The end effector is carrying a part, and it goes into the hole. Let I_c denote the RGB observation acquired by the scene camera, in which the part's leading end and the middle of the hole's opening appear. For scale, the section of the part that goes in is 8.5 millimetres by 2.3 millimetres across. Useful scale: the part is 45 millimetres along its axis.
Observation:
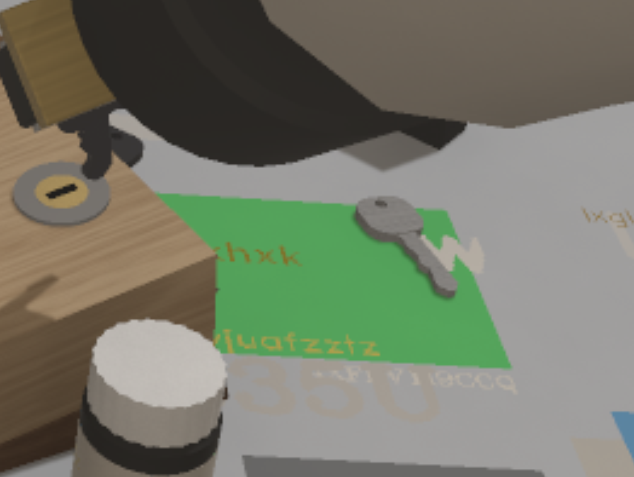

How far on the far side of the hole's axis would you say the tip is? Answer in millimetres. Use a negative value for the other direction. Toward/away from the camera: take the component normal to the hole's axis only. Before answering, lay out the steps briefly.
Tip at (97, 175), hole at (61, 191)
Gap along the axis ≈ 24.7 mm
Pushed straight in, it lands at (97, 250)
Its miss has a component of 59.0 px towards the camera
Scale that way ≈ 2.41 px/mm
Offset = 59.0 / 2.41 = 24.5 mm
Answer: -24.5
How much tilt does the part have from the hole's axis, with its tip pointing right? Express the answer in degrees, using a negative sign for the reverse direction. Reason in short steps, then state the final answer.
Tip at (97, 175)
20 mm back along its center line: (92, 125)
If it were straight, that would be at (97, 112)
The difference has a component of 4.4 px left
At about 3.98 px/mm, that's 4.4 / 3.98 = 1.1 mm
Its back end leans asin(1.1 / 20) = 3° that way, so its tip points right
Answer: 3
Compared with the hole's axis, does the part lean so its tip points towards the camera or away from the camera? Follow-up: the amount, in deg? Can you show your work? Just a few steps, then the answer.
Tip at (97, 175)
20 mm back along its center line: (92, 125)
If it were straight, that would be at (97, 112)
The difference has a component of 11.6 px towards the camera
At about 2.39 px/mm, that's 11.6 / 2.39 = 4.9 mm
Its back end leans asin(4.9 / 20) = 14° that way, so its tip points away from the camera
Answer: Away, 14 deg
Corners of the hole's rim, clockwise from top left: (44, 194), (73, 183), (78, 189), (50, 200)
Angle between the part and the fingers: 36 deg
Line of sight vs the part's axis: 38 deg
